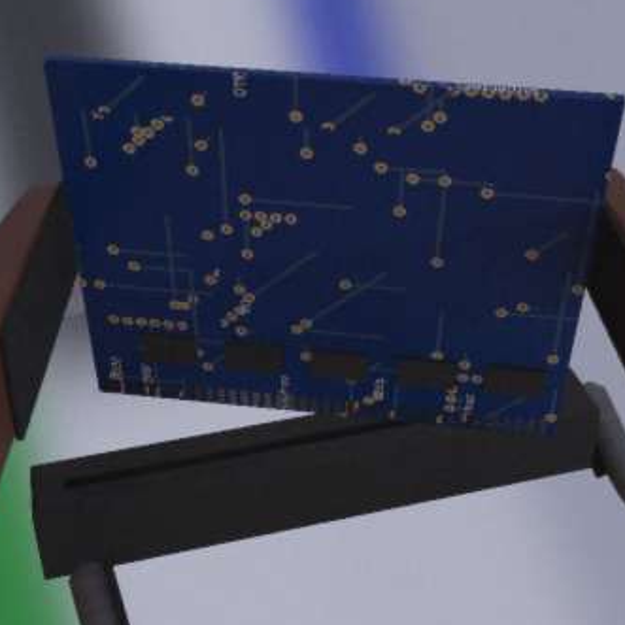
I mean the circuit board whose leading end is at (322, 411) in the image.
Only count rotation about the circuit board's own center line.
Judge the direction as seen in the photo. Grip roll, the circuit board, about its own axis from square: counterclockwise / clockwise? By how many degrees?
clockwise, 8.9°

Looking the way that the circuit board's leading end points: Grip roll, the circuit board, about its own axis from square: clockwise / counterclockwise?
clockwise

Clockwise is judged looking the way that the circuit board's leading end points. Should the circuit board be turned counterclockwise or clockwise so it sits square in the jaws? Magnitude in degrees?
counterclockwise, 8.9°
